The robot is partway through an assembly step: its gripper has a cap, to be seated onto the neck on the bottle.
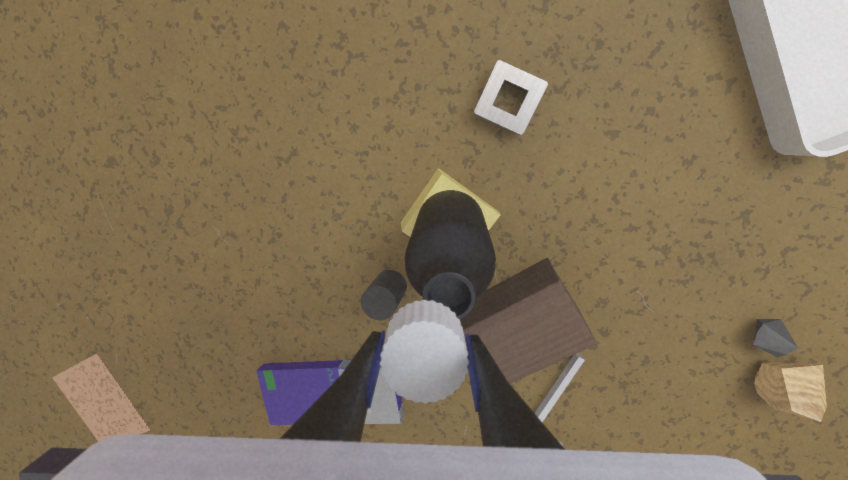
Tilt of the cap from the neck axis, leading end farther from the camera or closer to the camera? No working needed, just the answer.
farther

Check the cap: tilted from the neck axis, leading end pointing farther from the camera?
yes

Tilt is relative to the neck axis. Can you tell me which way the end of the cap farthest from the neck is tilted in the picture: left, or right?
Right

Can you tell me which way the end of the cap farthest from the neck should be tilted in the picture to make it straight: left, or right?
Left

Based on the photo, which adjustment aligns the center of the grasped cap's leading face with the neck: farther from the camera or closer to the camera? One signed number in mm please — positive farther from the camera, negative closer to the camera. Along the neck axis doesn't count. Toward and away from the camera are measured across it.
-6.0

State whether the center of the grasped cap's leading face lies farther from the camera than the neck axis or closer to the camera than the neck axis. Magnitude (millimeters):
farther, 6.0 mm

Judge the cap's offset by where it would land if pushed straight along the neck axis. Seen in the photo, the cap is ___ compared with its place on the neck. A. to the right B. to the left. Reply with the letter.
B
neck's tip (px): (449, 297)
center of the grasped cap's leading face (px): (425, 336)
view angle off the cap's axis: 23.8 degrees
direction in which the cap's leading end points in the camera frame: [0.01, -0.18, 0.98]
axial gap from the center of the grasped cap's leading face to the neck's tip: 17.7 mm
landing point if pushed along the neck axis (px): (428, 311)
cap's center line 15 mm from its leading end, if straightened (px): (421, 364)
